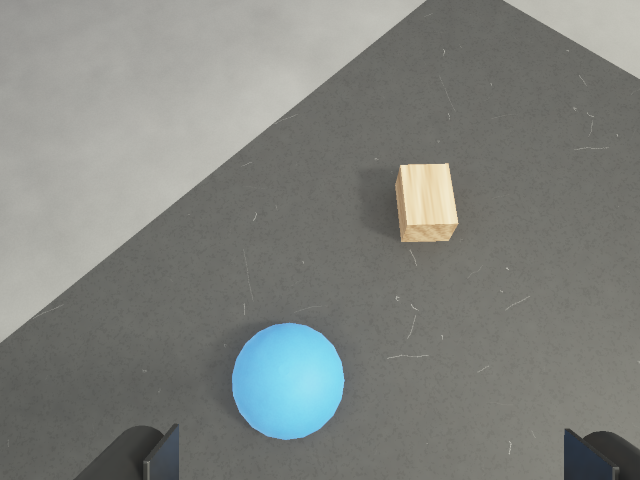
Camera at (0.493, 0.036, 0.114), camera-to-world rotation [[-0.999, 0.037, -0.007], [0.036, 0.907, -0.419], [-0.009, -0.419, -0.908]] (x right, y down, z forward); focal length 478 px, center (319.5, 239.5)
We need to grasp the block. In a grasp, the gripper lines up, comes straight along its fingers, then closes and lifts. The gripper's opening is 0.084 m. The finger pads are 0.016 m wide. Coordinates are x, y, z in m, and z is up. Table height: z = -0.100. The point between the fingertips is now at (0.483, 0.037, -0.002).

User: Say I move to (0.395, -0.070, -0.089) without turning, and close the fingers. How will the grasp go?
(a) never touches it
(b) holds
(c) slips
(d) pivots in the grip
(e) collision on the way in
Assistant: e

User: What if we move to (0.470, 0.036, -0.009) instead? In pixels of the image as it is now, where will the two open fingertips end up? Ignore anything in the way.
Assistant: (242, 452) and (603, 456)

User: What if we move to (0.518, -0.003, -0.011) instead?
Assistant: (72, 301) and (382, 304)

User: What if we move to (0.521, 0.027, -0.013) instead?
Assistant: (44, 422) and (381, 426)

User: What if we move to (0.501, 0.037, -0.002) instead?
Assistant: (95, 463) and (479, 468)

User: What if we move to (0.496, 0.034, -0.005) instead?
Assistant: (126, 446) and (496, 450)

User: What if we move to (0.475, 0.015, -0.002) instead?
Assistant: (220, 356) and (572, 359)
